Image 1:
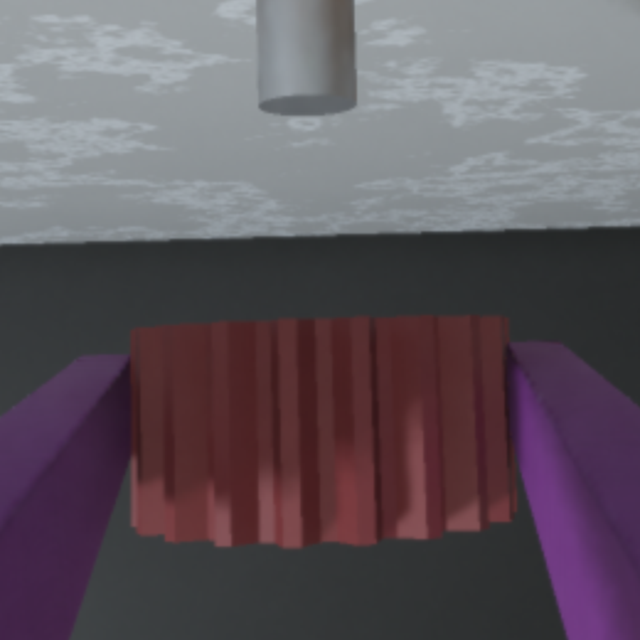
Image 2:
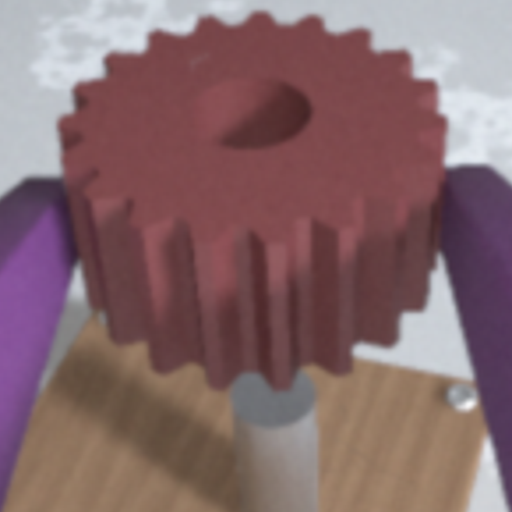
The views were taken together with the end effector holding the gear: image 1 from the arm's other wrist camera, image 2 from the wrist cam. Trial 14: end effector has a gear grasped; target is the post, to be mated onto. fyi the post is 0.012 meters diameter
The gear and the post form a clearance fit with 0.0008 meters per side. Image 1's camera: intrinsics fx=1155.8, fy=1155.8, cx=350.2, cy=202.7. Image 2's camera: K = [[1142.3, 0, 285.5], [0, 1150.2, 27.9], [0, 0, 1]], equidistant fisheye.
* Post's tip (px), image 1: x=307, y=105
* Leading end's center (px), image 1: x=320, y=324
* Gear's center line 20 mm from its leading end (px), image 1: x=325, y=497
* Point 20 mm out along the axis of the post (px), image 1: x=312, y=270
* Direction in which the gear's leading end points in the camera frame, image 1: [-0.03, -0.99, 0.13]
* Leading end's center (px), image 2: x=259, y=256
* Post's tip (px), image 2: x=273, y=394
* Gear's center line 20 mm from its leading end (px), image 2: x=252, y=127
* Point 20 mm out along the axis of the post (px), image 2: x=267, y=294
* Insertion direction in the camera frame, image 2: [0.03, 0.85, 0.53]
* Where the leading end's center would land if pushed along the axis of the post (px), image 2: x=267, y=393
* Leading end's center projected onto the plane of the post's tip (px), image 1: x=314, y=105
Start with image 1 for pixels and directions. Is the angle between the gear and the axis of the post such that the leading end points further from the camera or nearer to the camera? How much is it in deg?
0 deg
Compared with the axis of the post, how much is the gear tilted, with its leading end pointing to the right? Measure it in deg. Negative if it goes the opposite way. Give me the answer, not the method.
0
